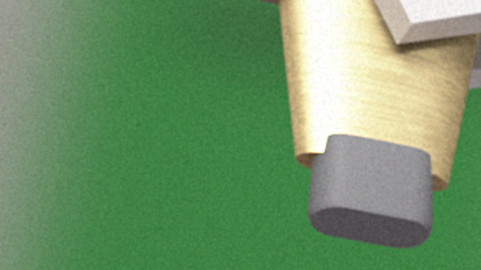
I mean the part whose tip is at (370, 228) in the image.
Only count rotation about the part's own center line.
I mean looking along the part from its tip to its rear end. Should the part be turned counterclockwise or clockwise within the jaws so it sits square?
Clockwise
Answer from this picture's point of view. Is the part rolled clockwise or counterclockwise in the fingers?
Counterclockwise
